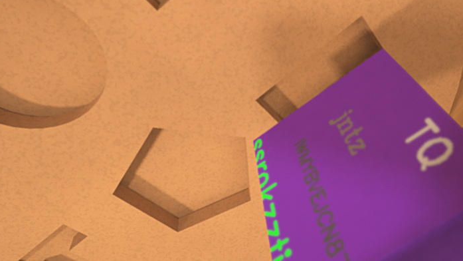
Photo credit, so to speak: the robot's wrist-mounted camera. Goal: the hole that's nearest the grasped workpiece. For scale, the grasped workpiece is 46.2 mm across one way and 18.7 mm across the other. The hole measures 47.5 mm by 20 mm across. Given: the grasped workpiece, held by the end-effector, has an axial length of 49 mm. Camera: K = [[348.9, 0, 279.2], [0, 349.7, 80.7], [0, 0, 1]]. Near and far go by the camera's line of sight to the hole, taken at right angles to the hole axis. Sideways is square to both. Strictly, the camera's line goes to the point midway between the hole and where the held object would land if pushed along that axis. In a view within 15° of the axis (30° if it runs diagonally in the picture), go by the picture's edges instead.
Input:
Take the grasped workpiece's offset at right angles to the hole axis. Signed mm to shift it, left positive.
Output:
-4.5 mm
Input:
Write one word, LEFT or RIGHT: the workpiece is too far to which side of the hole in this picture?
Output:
LEFT
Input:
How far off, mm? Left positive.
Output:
4.5 mm
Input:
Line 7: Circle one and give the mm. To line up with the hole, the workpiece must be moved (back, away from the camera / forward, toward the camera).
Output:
Back, away from the camera, 3.1 mm
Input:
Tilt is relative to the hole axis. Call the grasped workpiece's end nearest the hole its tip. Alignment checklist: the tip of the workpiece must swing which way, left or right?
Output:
left
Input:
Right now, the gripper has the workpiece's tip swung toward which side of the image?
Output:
Right
